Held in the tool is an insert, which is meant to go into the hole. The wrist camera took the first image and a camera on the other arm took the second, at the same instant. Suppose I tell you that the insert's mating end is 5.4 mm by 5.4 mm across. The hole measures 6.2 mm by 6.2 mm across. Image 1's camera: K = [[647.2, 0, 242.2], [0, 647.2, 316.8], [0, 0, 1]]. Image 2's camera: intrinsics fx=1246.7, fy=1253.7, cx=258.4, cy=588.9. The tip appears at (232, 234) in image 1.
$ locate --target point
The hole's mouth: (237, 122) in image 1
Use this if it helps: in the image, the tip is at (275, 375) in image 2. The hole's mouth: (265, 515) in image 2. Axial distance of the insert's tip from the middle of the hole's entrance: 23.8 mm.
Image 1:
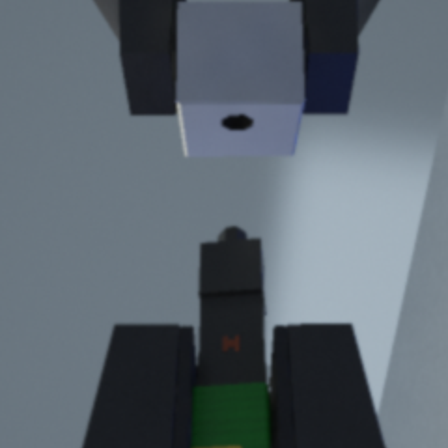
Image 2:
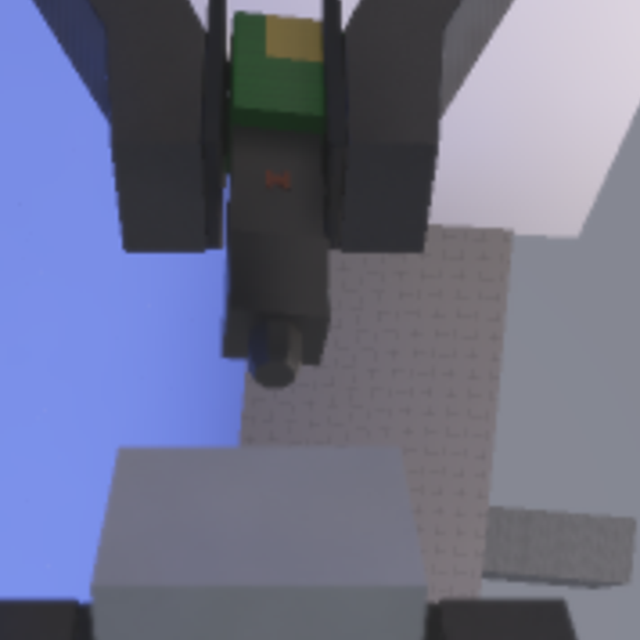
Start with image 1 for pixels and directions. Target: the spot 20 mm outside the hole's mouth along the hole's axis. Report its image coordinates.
(238, 219)
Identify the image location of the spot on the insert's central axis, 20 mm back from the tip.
(233, 321)
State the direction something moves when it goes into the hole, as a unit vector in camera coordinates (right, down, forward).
[-0.01, -0.97, 0.23]
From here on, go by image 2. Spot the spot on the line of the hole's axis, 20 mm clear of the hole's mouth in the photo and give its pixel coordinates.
(264, 413)
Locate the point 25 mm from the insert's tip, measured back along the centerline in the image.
(274, 205)
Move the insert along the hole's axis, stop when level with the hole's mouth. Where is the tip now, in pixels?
(277, 490)
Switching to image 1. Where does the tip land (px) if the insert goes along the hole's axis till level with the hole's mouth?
(231, 116)
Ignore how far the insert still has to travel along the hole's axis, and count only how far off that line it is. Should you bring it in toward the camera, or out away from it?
Out away from it
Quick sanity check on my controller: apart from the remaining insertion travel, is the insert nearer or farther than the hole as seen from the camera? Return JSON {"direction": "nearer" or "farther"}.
{"direction": "nearer"}
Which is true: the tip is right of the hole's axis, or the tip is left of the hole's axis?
Left
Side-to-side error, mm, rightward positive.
-1.1 mm
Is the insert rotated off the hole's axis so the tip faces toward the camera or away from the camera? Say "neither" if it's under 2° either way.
Away
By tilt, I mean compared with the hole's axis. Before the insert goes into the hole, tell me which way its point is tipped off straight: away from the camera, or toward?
Away
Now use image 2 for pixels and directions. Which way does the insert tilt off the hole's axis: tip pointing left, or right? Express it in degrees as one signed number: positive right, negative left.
-1
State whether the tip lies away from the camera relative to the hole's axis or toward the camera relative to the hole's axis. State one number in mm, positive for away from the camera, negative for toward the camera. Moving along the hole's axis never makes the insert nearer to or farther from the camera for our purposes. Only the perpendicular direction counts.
-2.4
